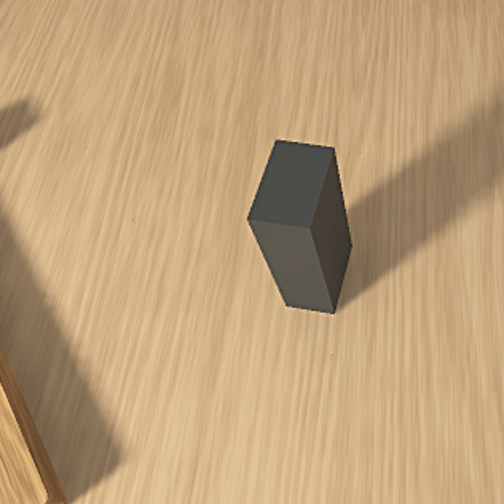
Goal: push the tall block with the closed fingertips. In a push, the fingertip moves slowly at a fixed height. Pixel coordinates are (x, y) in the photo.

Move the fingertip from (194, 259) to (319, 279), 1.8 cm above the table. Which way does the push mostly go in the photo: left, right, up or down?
right

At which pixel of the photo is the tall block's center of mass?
(307, 234)

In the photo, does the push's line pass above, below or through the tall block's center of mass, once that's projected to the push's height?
Below it

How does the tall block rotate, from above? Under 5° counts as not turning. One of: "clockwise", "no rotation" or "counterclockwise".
counterclockwise
